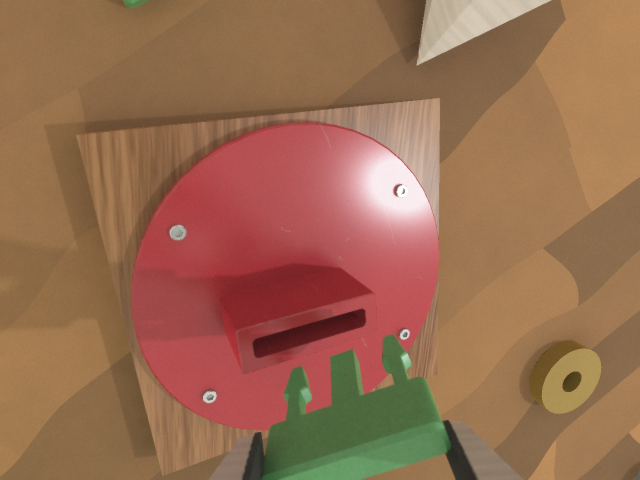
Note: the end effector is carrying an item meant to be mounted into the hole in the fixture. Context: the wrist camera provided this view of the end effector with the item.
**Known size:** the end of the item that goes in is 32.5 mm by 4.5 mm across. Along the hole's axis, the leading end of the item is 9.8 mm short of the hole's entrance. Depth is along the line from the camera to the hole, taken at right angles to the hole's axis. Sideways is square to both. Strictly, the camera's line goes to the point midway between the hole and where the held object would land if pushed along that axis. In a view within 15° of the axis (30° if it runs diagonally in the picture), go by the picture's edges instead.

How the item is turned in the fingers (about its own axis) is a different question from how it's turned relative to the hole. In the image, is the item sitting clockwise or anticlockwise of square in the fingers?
anticlockwise
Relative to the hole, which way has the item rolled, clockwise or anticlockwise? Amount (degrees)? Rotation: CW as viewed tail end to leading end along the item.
17.4° anticlockwise
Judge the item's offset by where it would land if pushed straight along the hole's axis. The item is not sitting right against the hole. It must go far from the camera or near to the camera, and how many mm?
Near to the camera, by 6 mm.
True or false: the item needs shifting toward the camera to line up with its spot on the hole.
True
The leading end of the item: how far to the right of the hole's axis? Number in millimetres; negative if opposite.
2
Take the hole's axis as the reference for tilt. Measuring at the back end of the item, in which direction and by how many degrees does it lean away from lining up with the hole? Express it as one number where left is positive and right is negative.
+19.4°
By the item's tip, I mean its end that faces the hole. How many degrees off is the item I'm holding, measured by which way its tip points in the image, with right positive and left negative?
19.4°
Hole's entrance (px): (312, 332)
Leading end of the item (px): (344, 358)
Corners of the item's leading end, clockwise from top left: (290, 369), (393, 333), (399, 347), (297, 382)
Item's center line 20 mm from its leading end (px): (348, 409)
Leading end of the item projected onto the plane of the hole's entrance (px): (329, 341)
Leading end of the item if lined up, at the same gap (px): (326, 349)
